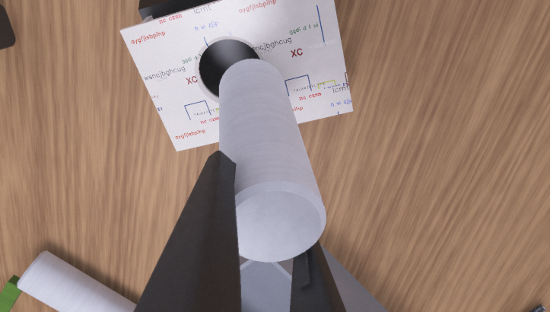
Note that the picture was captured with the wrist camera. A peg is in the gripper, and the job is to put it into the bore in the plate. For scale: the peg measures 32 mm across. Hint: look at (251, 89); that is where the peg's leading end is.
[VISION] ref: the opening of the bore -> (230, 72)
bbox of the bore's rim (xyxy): [198, 40, 262, 102]
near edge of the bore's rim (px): (236, 41)
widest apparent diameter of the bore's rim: 66 px
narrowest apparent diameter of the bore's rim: 61 px
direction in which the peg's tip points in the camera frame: [-0.09, -0.58, 0.81]
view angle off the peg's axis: 24°
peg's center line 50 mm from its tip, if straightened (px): (243, 141)
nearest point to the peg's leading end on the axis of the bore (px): (228, 79)
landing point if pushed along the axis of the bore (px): (252, 82)

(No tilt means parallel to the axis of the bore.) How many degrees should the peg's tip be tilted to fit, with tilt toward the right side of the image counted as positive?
7°

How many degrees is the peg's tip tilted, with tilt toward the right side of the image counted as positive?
-7°

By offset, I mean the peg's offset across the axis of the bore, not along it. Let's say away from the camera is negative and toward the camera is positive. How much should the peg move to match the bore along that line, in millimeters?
+2 mm

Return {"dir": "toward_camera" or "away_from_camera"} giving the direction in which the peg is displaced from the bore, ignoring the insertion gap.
{"dir": "away_from_camera"}
